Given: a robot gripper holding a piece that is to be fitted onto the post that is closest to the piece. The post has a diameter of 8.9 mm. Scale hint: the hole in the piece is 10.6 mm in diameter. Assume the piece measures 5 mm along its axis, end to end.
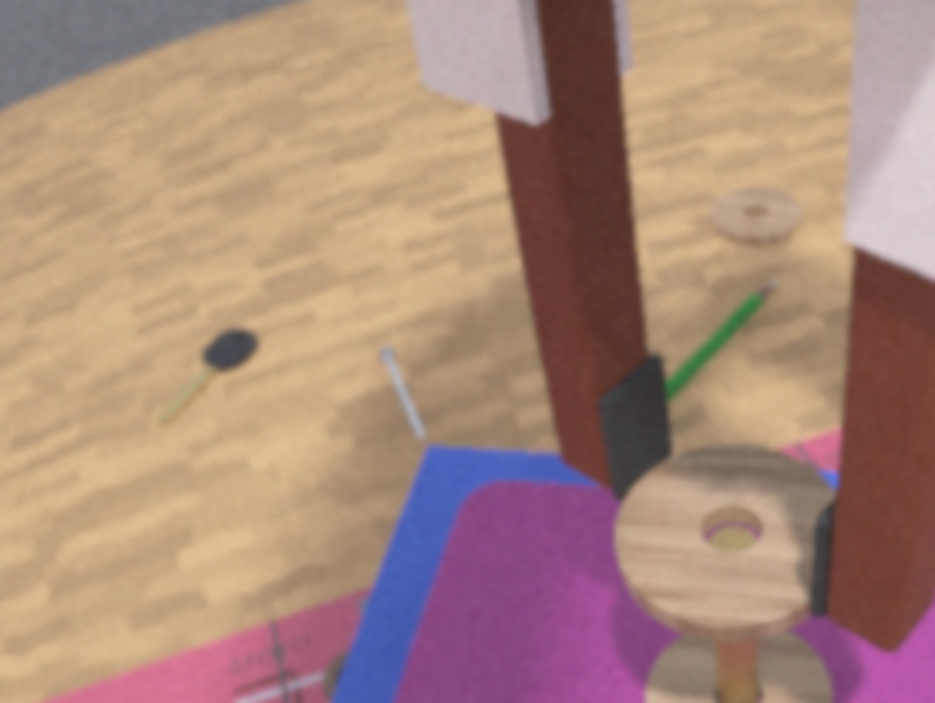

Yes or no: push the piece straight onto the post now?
Yes. It's lined up and straight, so guide it straight on.
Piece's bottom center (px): (732, 545)
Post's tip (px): (732, 545)
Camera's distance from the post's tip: 18.4 cm
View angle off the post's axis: 38°
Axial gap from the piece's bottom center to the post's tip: 0.1 mm
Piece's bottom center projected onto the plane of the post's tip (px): (732, 546)
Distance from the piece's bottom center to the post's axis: 0.1 mm
